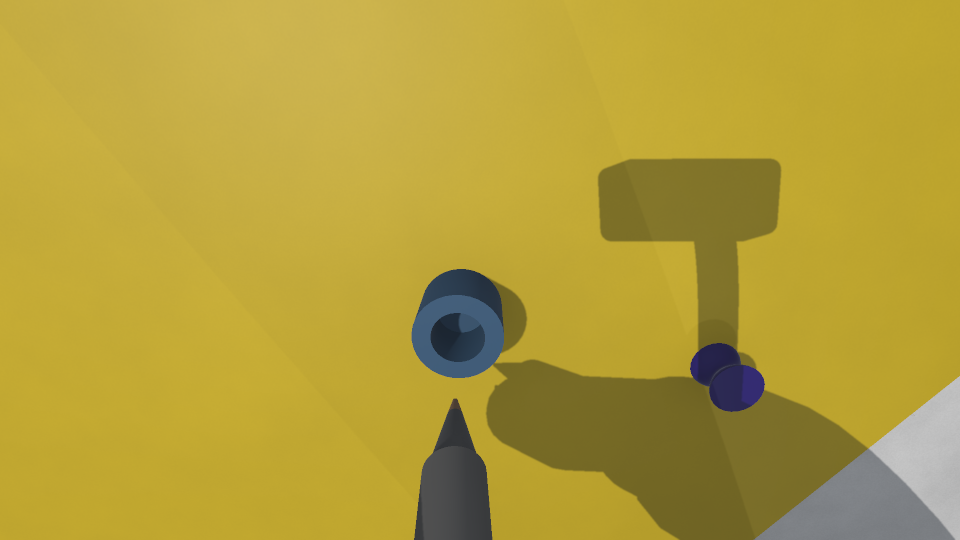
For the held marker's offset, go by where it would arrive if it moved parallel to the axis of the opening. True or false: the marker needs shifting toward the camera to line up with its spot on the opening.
True

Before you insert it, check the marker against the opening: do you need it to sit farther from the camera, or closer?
Closer

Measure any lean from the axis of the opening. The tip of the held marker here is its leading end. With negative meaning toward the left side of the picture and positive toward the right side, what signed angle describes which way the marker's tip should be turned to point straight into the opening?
+3°

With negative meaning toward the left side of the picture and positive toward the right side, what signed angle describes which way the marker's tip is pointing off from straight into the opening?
-3°

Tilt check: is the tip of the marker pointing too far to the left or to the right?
left

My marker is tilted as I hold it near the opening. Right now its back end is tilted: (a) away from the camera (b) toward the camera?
b
